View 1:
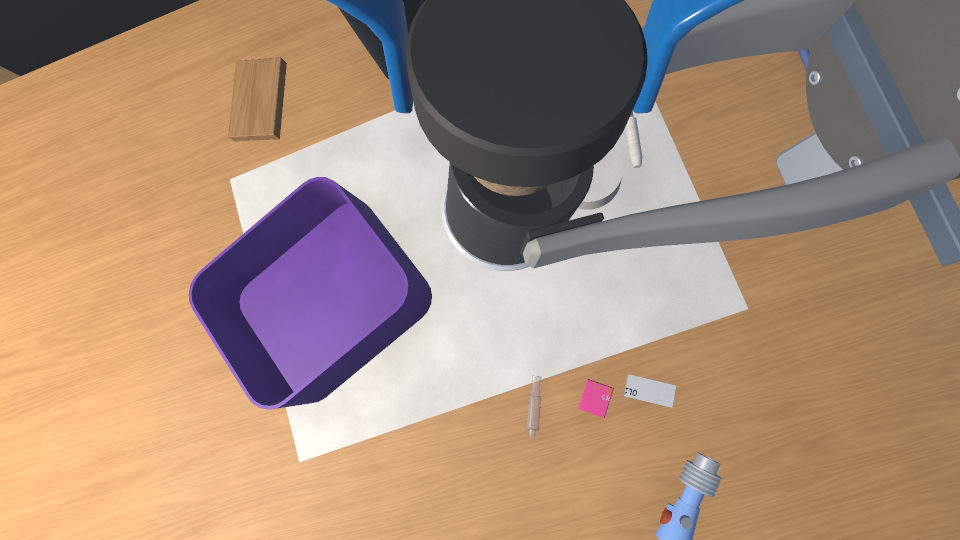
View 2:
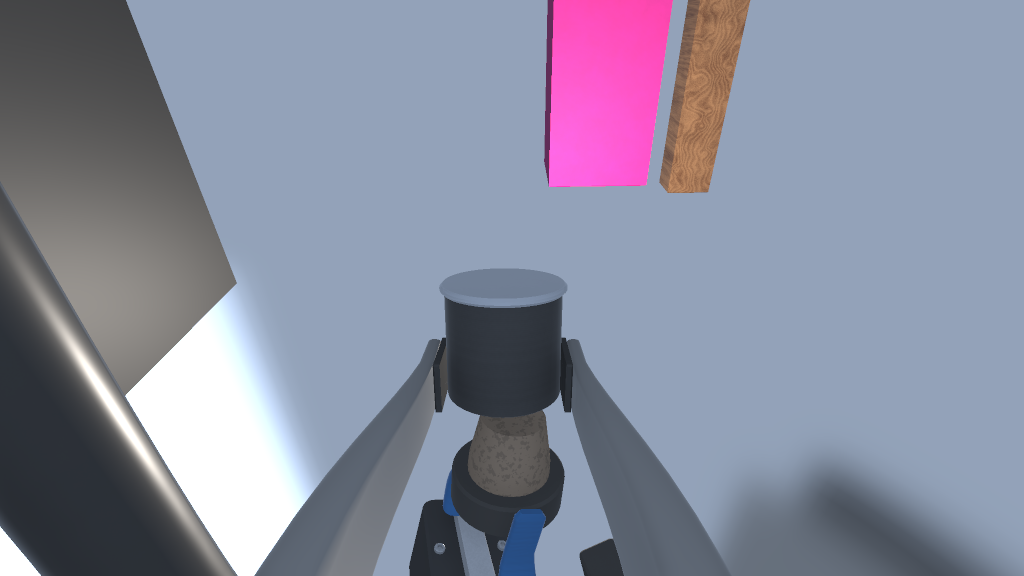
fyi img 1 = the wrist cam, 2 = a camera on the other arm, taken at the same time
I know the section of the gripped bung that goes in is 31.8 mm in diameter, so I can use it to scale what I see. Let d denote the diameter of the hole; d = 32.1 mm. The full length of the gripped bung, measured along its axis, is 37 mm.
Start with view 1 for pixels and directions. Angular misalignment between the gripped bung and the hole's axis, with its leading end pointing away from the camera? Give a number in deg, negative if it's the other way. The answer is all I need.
-1
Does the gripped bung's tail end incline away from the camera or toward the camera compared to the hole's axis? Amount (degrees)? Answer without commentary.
1° away
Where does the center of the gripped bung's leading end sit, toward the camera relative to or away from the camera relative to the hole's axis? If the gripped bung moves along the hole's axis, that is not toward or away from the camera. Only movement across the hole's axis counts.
Toward
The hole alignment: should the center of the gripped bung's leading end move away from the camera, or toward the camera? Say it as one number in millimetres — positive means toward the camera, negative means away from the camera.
-5.9
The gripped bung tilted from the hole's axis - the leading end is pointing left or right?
Right
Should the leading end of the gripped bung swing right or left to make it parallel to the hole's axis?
Left
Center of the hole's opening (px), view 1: (523, 159)
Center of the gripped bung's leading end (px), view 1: (514, 150)
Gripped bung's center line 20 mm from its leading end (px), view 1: (520, 101)
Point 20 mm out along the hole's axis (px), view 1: (536, 121)
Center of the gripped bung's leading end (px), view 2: (513, 415)
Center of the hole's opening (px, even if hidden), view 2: (504, 388)
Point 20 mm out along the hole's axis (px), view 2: (504, 437)
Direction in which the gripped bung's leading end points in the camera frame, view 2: [0.08, -0.94, -0.33]
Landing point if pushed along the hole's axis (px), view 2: (513, 381)
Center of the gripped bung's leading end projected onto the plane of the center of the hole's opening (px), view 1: (506, 174)
